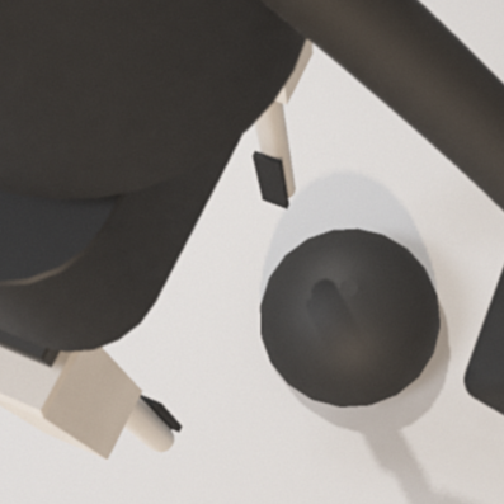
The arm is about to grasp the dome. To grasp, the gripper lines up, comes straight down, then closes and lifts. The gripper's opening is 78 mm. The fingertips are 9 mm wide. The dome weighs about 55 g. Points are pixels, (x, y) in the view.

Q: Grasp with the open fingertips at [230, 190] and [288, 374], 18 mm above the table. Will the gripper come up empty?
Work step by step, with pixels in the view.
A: Way in: clear.
The fingers overlap it by 7 mm from their tips.
They only catch its edge, so the first finger pushes it aside.
Answer: Yes
